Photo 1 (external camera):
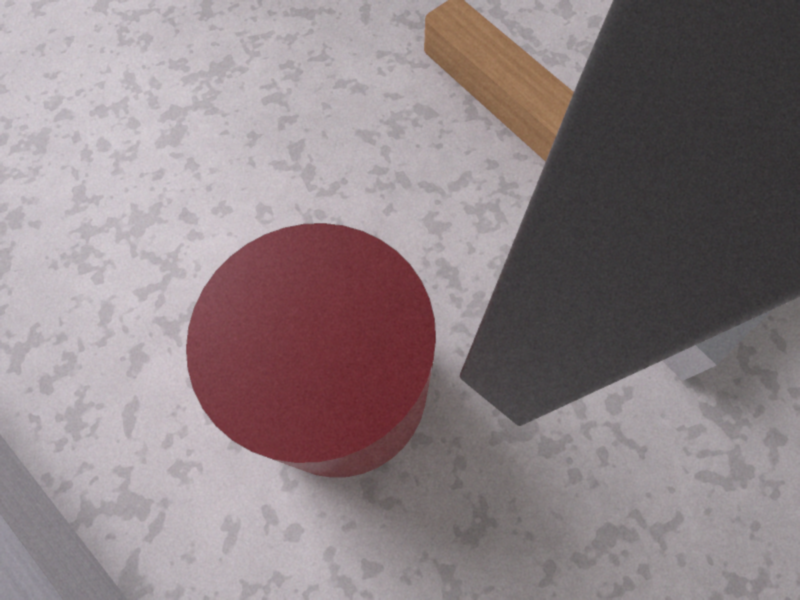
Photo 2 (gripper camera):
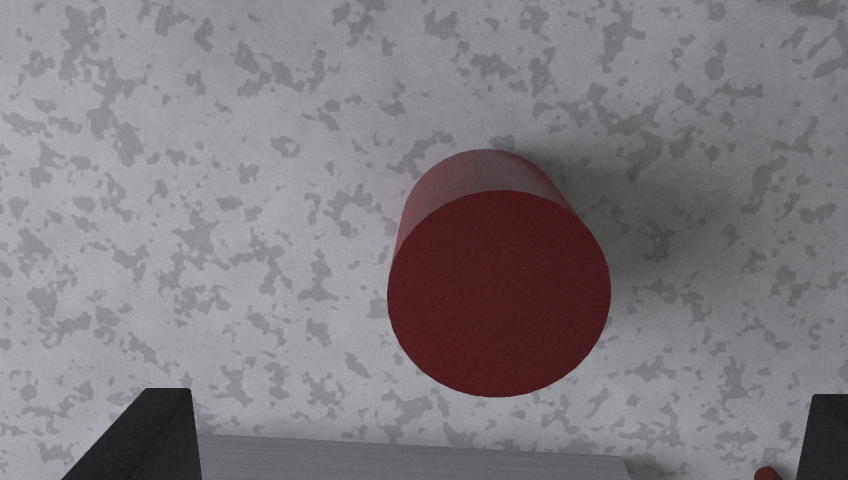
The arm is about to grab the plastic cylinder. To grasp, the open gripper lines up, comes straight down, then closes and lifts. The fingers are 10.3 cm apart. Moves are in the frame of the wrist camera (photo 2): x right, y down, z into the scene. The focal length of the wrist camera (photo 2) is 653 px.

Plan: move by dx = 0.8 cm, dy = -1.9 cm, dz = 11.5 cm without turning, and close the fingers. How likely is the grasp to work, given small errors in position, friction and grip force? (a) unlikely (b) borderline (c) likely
c
